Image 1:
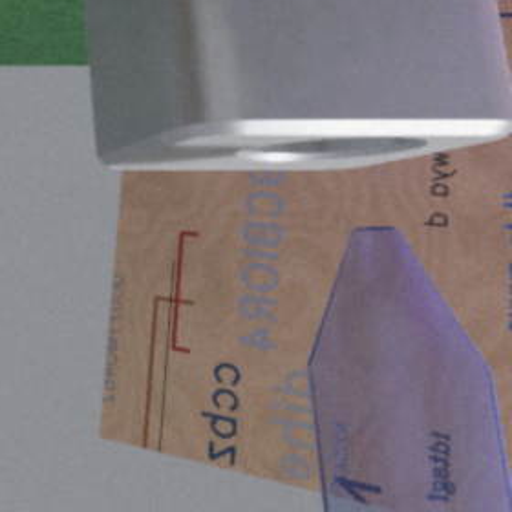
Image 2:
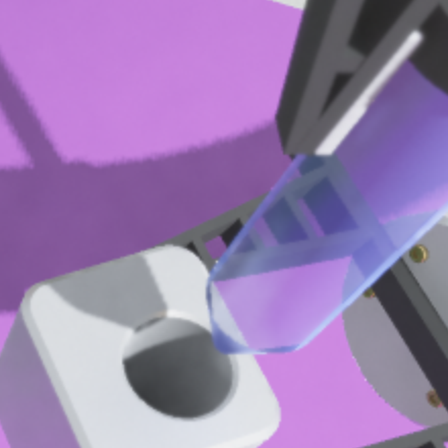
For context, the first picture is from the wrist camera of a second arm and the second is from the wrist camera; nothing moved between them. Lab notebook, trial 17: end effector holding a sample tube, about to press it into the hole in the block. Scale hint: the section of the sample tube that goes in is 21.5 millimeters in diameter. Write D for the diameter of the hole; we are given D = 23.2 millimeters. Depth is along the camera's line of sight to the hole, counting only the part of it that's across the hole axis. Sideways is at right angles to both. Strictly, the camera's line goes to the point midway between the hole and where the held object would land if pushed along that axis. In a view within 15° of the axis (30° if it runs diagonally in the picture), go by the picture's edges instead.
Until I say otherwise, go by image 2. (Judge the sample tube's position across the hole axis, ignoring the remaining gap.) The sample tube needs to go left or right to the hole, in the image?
Left
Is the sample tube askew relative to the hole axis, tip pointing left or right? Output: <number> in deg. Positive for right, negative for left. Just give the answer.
-1.5
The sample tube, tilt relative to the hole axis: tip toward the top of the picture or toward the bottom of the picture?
Down
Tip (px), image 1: (374, 228)
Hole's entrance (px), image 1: (327, 149)
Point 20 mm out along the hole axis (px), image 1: (345, 284)
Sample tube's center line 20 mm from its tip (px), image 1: (395, 374)
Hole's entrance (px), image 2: (178, 364)
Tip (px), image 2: (226, 342)
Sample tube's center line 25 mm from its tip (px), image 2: (275, 287)
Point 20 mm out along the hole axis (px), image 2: (209, 328)
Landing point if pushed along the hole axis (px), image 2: (207, 364)
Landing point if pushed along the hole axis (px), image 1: (362, 144)
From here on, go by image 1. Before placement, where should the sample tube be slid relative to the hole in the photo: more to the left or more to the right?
It should be slid more to the left.
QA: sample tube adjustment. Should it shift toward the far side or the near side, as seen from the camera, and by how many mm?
Far side, 4 mm
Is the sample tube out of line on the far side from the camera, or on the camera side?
On the camera side, 4 mm.
